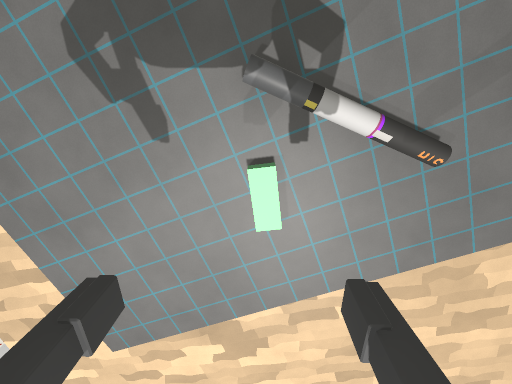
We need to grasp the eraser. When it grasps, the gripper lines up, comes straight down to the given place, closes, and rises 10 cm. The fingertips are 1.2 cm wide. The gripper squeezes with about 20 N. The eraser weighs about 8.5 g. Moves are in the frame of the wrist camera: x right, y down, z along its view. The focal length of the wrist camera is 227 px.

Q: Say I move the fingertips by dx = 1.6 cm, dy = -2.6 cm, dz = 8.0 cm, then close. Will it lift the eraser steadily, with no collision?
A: No
